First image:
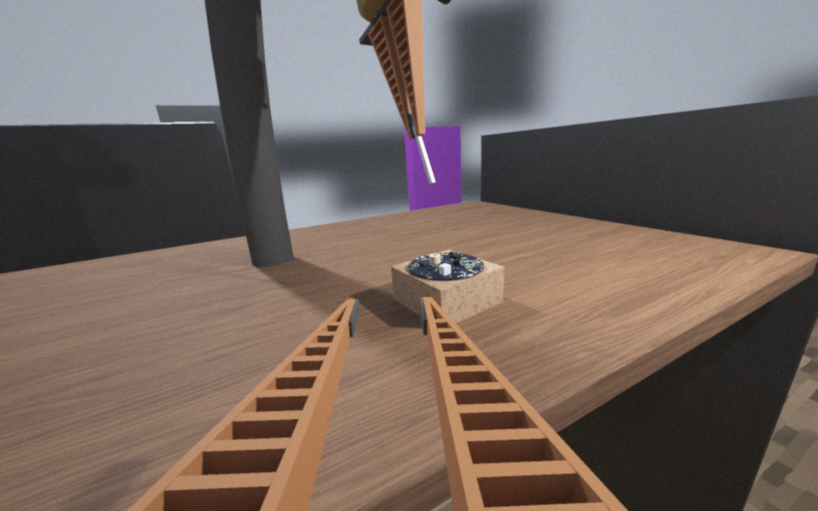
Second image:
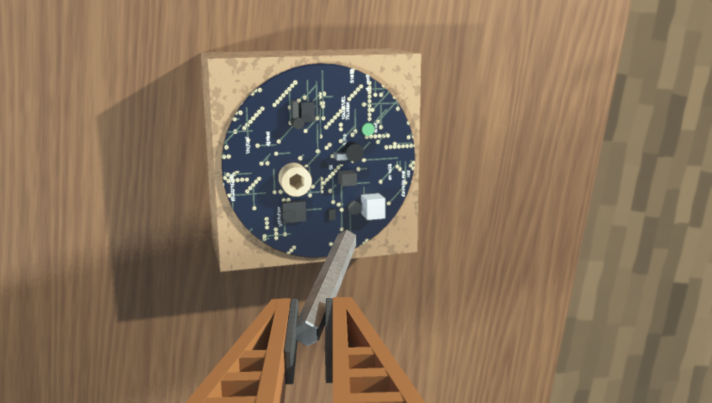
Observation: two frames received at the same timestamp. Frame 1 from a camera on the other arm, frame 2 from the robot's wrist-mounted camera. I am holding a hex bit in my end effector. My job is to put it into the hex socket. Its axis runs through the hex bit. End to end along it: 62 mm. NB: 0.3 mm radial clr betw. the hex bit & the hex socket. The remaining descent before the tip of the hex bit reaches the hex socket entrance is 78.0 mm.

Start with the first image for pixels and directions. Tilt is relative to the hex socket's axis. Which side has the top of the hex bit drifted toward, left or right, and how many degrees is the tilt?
Left, 15°
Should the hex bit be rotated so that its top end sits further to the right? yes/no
yes
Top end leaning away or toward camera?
away
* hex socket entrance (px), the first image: (434, 255)
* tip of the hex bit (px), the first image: (432, 183)
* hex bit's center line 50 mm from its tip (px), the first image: (418, 137)
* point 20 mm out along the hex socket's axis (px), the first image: (434, 237)
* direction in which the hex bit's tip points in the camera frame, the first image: [0.29, 0.96, -0.02]
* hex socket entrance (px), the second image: (296, 181)
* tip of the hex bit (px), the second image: (347, 239)
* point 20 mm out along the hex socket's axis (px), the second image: (307, 194)
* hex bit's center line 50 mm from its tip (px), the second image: (316, 310)
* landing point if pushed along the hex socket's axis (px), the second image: (296, 180)
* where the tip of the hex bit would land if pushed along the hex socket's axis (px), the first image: (435, 255)
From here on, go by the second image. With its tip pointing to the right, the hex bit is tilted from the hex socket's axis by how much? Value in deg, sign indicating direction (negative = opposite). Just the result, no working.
23
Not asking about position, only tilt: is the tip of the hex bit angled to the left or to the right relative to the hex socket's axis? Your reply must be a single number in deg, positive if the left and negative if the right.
-23
